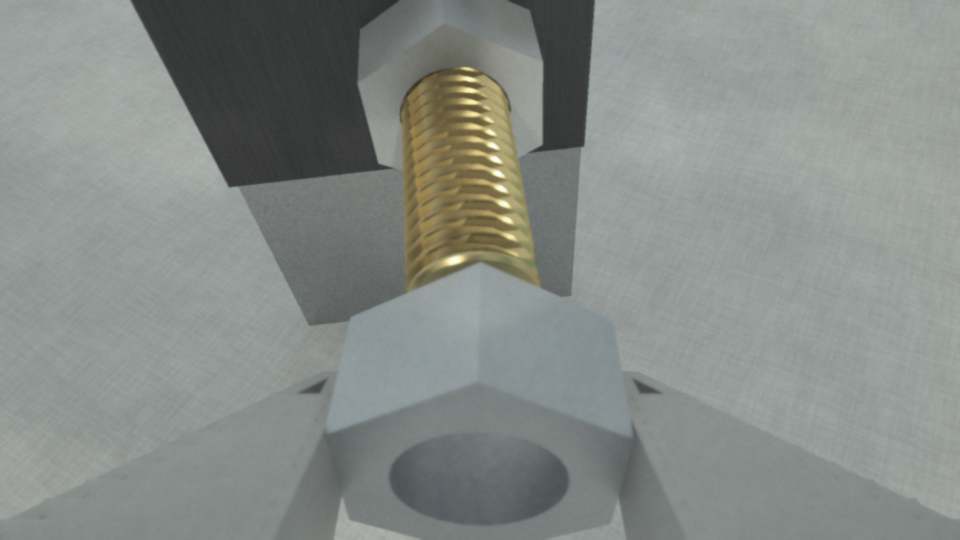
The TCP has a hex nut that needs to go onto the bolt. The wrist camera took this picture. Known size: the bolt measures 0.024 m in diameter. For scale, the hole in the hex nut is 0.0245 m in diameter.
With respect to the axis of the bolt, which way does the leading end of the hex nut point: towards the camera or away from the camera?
Away
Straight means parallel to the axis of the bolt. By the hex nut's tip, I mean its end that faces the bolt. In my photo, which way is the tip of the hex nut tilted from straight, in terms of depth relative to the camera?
Away from the camera
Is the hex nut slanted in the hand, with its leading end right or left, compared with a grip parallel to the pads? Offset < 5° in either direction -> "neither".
neither
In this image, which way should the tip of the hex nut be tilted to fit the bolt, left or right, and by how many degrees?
Left, 5.6 degrees
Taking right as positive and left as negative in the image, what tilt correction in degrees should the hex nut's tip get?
-5.6°
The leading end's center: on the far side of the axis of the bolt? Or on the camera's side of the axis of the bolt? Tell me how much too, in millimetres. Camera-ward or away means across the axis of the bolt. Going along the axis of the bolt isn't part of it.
Camera's side, 0.6 mm
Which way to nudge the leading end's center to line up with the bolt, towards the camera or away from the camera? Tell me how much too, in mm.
Away, 0.6 mm
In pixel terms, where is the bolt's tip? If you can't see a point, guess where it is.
(474, 300)
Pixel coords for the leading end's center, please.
(481, 365)
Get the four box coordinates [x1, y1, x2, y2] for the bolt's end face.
[411, 260, 536, 334]
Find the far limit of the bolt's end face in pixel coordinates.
(478, 334)
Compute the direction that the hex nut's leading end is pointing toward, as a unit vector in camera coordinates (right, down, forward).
[0.02, -0.68, 0.74]
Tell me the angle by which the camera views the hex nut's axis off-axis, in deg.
51.0°
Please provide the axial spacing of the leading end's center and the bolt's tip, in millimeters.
13.1 mm
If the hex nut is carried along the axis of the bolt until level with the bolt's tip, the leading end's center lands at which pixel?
(474, 298)
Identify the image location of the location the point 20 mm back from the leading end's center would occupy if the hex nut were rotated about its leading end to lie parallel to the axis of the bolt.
(494, 489)
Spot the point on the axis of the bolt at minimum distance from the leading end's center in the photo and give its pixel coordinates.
(481, 366)
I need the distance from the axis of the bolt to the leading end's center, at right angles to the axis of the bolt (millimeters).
0.6 mm
